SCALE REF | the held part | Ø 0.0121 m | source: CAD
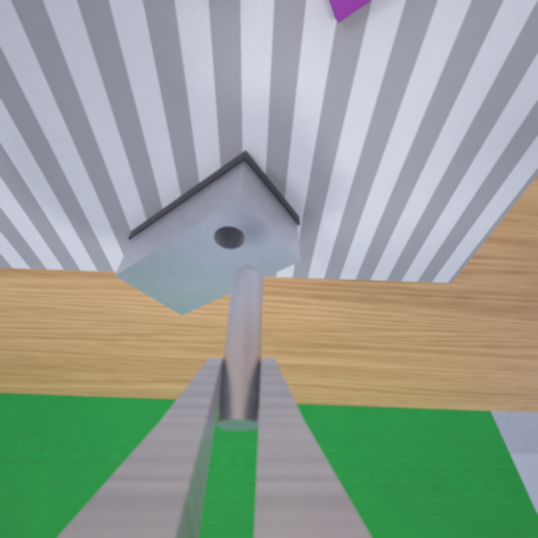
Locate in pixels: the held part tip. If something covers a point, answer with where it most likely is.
(248, 265)
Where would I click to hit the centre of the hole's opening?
(229, 238)
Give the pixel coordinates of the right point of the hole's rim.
(245, 239)
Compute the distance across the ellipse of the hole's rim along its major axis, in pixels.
31 px
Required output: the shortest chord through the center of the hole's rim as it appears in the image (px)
23 px
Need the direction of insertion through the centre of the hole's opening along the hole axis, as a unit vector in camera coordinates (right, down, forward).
[0.00, -0.75, 0.66]
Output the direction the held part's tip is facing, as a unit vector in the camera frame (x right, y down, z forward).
[0.00, -0.75, 0.66]
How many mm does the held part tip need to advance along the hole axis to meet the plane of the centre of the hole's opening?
7.5 mm
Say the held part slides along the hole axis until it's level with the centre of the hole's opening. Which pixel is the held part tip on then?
(249, 252)
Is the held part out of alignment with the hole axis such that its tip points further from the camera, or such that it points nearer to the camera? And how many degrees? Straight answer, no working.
0.0 deg
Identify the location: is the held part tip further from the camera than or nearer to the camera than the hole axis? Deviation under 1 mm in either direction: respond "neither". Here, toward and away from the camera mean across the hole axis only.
further
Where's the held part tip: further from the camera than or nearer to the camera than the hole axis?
further
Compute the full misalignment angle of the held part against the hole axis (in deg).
0.0 deg
